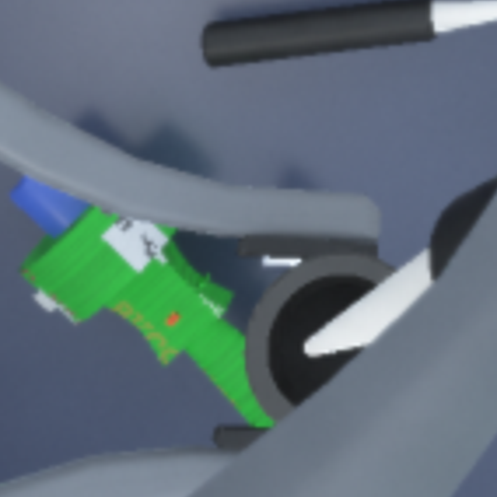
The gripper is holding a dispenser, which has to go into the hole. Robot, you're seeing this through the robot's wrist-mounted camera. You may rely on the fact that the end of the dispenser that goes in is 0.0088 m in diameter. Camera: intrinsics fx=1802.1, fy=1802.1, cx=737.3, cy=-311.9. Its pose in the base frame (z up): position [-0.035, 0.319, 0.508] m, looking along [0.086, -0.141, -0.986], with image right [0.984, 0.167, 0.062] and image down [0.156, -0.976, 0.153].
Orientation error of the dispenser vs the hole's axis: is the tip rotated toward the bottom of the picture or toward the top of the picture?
Down

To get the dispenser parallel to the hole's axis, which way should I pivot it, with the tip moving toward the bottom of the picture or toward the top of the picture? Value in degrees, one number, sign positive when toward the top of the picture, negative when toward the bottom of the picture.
11

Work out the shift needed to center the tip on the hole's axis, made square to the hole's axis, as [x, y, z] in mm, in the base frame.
[2.5, 0.3, -0.4]

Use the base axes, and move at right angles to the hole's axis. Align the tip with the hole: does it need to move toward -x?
No

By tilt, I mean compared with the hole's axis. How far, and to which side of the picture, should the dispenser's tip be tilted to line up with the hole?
25° to the right

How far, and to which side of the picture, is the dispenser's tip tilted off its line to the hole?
25° to the left

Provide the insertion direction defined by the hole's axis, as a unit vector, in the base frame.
[-0.06, -0.49, -0.87]

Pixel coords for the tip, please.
(312, 347)

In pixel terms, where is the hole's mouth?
(337, 345)

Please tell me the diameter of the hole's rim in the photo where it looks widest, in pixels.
148

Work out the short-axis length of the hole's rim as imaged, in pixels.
135

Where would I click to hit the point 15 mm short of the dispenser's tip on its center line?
(377, 316)

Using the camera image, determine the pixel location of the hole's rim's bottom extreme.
(332, 418)

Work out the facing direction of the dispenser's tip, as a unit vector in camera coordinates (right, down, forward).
[-0.58, 0.45, 0.68]

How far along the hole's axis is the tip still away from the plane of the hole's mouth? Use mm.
Can't tell exactly when looking along the axis: roughly 0 to 6 mm. A look from the side would settle it.

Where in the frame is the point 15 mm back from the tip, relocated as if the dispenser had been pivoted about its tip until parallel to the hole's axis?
(308, 348)

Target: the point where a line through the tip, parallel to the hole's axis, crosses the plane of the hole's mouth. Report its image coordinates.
(312, 347)

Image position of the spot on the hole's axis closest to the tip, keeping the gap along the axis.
(337, 345)
